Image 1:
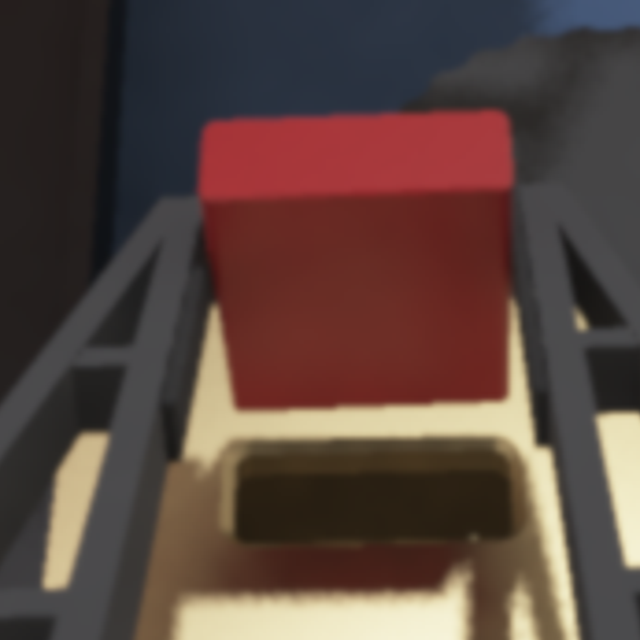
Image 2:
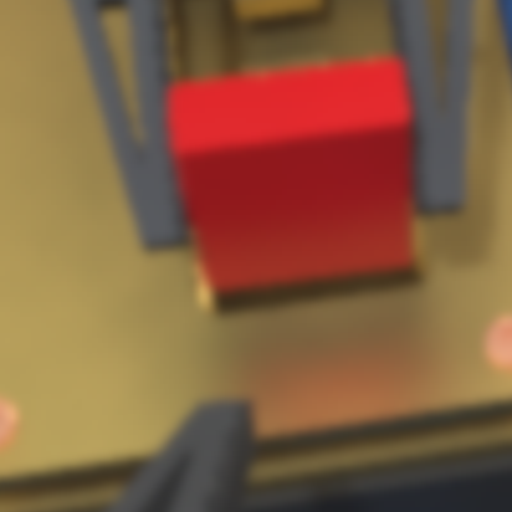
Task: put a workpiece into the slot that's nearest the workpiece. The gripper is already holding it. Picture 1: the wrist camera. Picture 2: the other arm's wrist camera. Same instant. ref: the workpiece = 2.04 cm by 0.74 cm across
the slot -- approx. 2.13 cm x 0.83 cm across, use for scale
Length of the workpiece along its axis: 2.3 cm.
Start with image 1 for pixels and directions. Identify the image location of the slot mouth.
[373, 489]

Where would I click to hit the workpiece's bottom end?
[371, 370]

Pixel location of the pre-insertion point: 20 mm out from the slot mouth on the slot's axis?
[371, 315]

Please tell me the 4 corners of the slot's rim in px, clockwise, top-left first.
[234, 448], [509, 442], [516, 531], [230, 538]

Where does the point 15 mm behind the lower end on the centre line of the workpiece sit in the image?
[361, 232]

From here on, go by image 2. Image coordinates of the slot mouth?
[310, 260]

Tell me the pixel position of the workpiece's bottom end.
[305, 246]

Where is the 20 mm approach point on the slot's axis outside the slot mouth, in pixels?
[288, 146]

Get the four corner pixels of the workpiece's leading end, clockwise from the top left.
[197, 228], [406, 201], [416, 265], [203, 293]

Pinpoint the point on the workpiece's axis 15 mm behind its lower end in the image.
[294, 154]

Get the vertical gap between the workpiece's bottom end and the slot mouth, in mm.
9.1 mm

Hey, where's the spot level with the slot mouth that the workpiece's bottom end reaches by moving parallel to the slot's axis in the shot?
[315, 294]

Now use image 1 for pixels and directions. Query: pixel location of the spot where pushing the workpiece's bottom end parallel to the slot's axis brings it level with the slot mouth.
[372, 445]

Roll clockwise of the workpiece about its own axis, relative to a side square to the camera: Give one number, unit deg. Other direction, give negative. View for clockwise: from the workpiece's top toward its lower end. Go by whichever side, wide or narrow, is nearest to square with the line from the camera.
3

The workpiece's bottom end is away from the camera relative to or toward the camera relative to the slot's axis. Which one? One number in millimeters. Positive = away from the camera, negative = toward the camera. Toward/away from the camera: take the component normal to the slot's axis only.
4.1

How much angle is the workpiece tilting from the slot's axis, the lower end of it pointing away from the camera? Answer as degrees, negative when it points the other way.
1

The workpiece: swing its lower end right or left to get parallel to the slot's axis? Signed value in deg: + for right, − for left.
-2

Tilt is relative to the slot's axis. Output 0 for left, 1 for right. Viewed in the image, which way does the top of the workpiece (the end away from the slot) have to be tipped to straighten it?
1
